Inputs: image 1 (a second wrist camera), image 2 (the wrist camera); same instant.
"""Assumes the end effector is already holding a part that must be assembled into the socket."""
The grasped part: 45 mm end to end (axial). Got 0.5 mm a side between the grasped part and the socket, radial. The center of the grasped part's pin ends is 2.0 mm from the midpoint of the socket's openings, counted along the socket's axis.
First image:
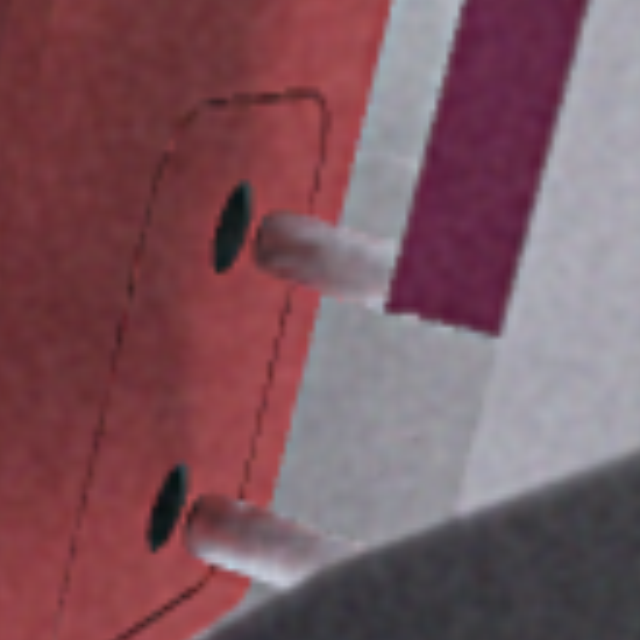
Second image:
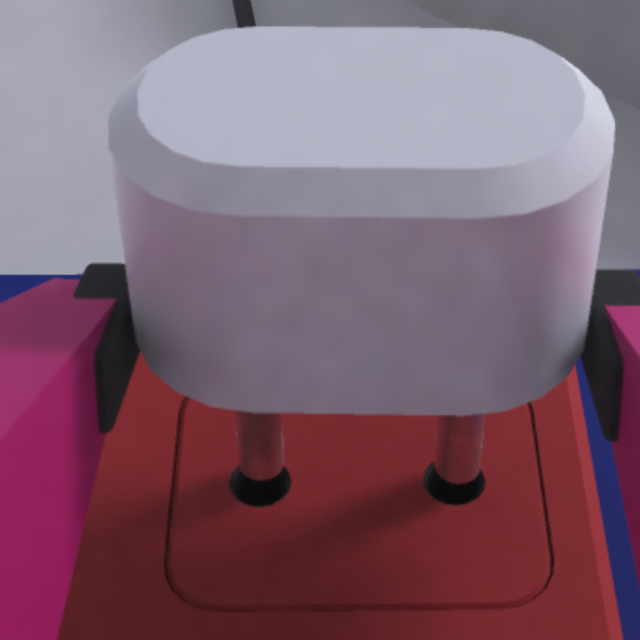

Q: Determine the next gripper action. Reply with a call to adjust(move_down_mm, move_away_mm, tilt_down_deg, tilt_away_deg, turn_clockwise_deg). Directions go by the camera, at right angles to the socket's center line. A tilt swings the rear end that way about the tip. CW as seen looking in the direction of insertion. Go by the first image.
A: adjust(-0.2, -0.2, 0, 0, -2)
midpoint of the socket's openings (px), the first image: (200, 369)
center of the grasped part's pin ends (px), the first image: (228, 381)
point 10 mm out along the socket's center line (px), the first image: (343, 416)
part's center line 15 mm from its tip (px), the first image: (447, 453)
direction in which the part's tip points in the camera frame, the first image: [-0.91, -0.28, 0.31]
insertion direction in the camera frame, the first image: [-0.91, -0.28, 0.31]
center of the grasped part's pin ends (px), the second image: (359, 467)
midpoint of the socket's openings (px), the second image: (357, 481)
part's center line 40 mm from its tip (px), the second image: (360, 145)
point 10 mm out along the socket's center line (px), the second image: (357, 413)
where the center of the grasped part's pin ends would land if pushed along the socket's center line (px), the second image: (359, 480)
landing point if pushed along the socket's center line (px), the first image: (200, 372)
